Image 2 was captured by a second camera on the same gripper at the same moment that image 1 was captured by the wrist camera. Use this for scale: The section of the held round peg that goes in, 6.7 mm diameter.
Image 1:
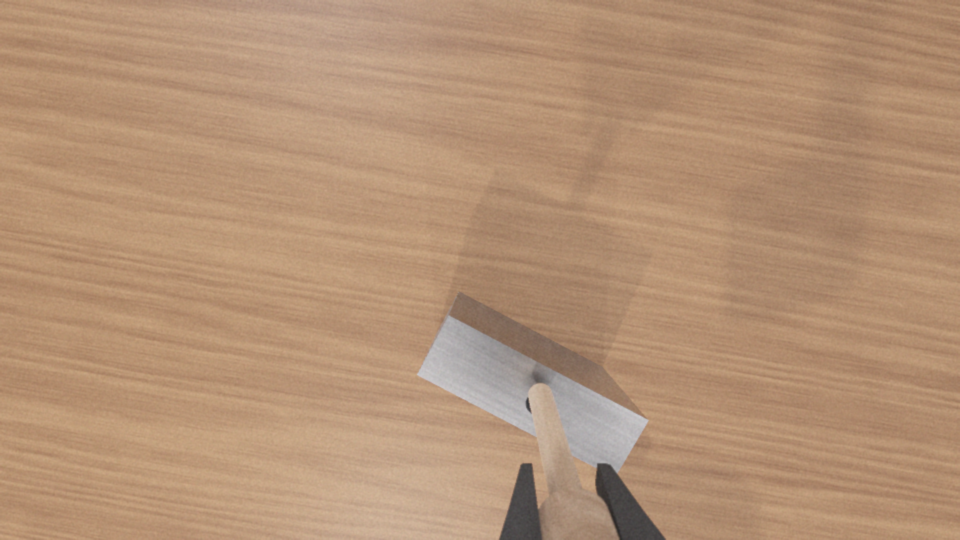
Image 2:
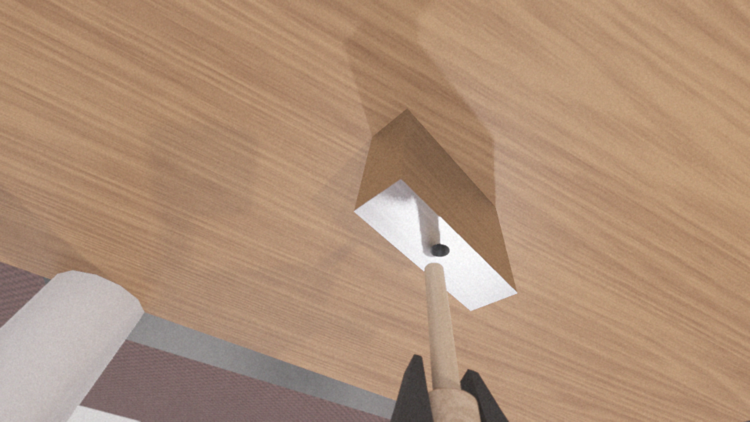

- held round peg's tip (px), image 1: (540, 394)
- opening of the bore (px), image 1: (537, 403)
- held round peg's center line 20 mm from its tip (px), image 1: (551, 436)
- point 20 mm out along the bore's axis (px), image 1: (546, 435)
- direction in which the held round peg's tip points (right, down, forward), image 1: [0.01, -0.21, 0.98]
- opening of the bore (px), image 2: (440, 250)
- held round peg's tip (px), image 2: (434, 269)
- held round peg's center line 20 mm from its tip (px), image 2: (438, 316)
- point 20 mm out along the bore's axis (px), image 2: (442, 299)
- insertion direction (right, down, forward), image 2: [0.12, -0.64, 0.76]
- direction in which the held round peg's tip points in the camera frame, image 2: [0.08, -0.54, 0.84]
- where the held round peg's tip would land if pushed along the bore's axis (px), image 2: (433, 258)
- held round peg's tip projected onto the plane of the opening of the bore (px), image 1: (538, 388)
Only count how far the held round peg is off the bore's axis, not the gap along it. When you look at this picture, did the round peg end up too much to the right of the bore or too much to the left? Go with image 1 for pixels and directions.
right
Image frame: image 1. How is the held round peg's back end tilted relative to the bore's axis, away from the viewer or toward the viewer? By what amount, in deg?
7.2° away
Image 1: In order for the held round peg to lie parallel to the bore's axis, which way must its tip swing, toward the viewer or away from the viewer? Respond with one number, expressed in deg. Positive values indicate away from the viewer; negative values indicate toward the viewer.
7.2
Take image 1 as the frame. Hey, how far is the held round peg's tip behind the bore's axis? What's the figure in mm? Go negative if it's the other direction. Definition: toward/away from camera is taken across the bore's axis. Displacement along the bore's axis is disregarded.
-4.4
